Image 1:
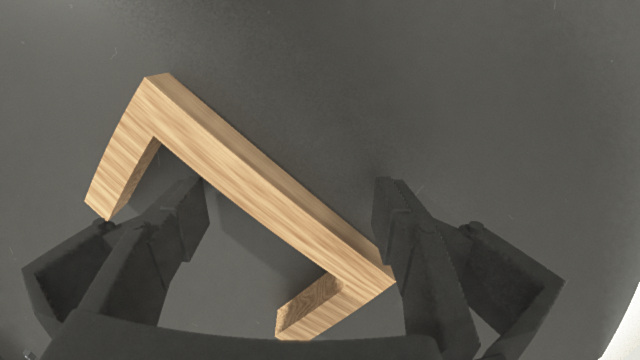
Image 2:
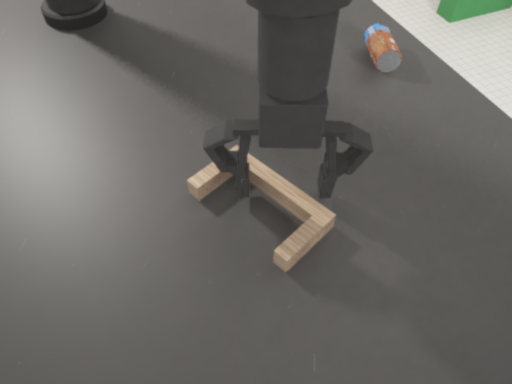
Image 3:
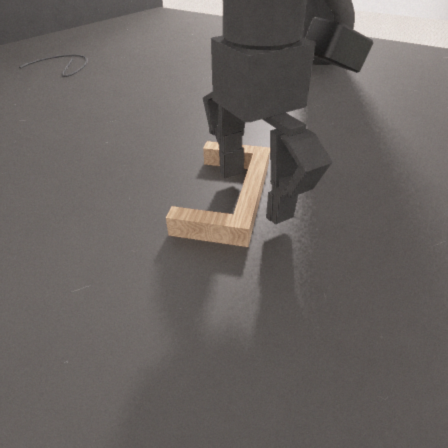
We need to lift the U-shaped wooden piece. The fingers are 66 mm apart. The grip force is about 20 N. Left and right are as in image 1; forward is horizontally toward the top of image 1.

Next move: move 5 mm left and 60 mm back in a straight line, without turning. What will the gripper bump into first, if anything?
The U-shaped wooden piece
